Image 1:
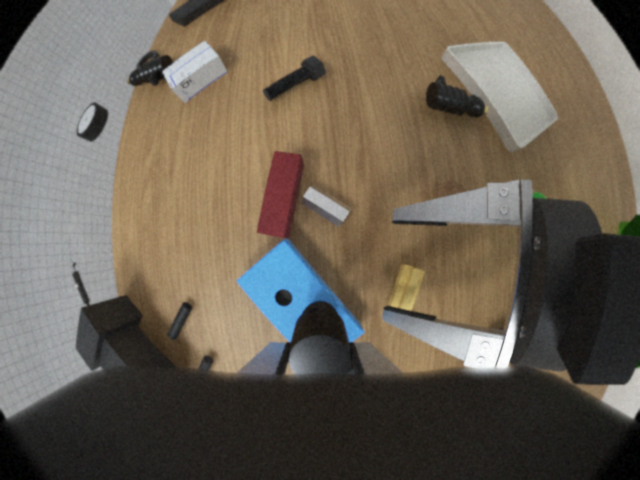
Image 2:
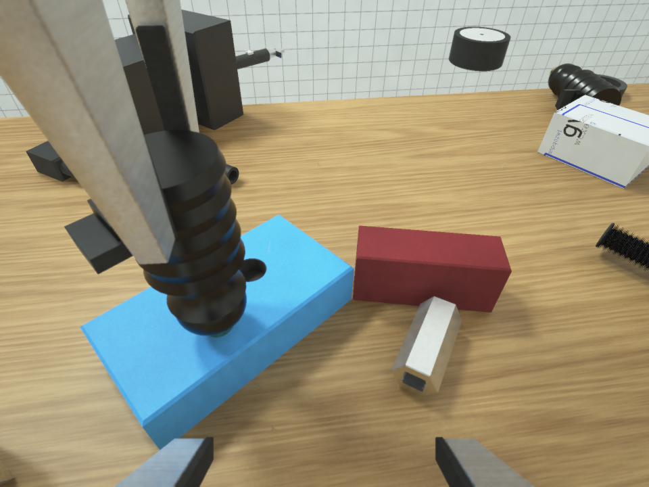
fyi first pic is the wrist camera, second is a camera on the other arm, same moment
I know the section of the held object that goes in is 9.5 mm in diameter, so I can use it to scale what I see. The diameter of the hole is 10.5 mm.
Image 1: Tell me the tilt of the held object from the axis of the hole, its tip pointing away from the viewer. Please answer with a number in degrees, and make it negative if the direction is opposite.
-2
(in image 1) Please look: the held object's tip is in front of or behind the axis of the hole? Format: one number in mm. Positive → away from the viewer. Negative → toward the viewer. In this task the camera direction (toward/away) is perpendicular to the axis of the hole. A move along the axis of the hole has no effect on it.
1.8
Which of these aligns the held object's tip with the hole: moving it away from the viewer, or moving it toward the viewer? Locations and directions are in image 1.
toward
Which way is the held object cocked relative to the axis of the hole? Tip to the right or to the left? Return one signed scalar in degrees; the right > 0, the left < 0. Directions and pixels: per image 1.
0
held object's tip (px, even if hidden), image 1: (320, 311)
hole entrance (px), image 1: (283, 297)
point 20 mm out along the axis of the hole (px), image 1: (277, 307)
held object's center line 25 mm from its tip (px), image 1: (320, 327)
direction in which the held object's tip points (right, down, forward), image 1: [0.00, -0.03, 1.00]
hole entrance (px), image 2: (250, 269)
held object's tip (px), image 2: (218, 324)
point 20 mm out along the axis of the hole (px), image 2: (242, 225)
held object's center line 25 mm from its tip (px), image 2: (198, 267)
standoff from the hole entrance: 0.3 mm
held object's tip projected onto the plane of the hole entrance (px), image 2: (219, 325)
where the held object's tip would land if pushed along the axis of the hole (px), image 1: (320, 311)
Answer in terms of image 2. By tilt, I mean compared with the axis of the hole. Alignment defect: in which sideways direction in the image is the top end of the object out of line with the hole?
Left
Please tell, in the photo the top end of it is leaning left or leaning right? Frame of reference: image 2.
left
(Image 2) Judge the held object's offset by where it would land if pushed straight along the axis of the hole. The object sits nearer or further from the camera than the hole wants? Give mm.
Nearer, 19.3 mm.
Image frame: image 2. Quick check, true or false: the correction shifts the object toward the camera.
False
